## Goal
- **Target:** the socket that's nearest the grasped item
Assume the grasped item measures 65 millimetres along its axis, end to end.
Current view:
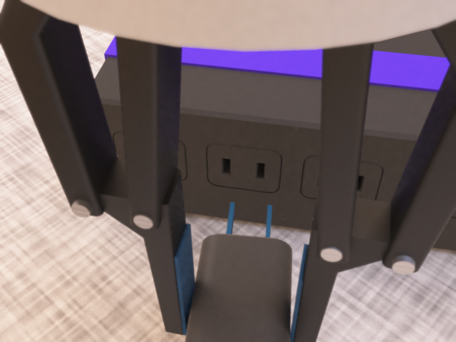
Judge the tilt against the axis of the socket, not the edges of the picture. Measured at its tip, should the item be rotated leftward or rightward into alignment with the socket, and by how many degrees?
Rightward, 4°
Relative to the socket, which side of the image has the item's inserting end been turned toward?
Left
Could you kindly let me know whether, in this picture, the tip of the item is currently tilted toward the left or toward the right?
The tip is tilted toward the left.
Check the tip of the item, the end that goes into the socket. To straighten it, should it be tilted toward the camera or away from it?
Toward the camera
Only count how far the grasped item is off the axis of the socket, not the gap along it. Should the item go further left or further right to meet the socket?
left
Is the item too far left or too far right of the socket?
right
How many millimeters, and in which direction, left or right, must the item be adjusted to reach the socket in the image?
5.7 mm, left
